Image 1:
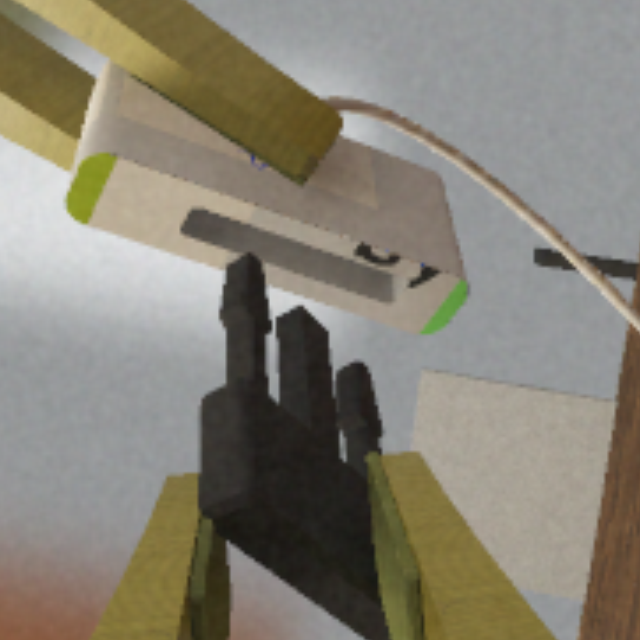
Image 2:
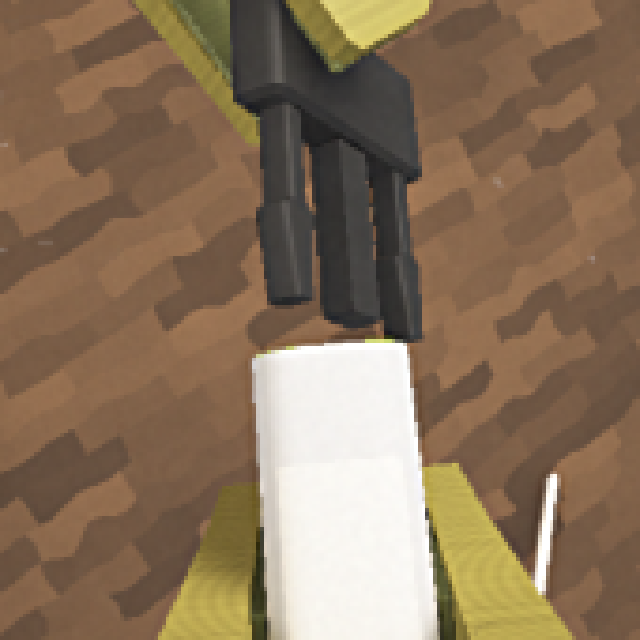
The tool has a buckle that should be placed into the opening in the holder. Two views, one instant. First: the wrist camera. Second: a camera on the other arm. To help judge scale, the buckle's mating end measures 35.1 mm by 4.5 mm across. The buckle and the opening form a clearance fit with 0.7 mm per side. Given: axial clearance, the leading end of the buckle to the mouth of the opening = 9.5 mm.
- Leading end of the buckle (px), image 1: (301, 321)
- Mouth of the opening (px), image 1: (296, 257)
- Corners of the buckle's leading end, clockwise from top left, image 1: (224, 266), (250, 251), (371, 371), (347, 383)
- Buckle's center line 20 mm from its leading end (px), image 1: (310, 435)
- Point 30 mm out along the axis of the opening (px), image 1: (303, 417)
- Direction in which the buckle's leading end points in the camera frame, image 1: [-0.05, -0.61, 0.79]
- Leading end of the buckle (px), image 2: (352, 323)
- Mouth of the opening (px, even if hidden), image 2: (331, 401)
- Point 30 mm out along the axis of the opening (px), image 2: (311, 164)
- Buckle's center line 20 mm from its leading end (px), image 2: (339, 173)
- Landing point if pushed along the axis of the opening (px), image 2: (359, 401)
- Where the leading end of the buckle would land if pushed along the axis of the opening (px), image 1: (299, 276)
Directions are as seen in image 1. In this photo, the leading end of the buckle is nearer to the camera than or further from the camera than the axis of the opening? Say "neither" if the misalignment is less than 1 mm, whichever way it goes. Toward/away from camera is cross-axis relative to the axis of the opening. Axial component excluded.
Further
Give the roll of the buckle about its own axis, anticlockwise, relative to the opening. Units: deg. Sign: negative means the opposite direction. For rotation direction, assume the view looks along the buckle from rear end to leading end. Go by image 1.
-30
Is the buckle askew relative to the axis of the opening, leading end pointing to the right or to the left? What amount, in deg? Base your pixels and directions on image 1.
2° left
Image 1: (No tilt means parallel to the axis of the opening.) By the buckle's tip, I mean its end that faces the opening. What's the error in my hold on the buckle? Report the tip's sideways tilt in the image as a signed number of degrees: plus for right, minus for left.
-2°
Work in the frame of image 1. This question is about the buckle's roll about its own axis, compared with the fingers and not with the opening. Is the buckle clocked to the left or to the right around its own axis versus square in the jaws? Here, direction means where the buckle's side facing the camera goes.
Left
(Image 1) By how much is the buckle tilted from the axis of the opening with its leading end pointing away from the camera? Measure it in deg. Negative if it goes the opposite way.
-2
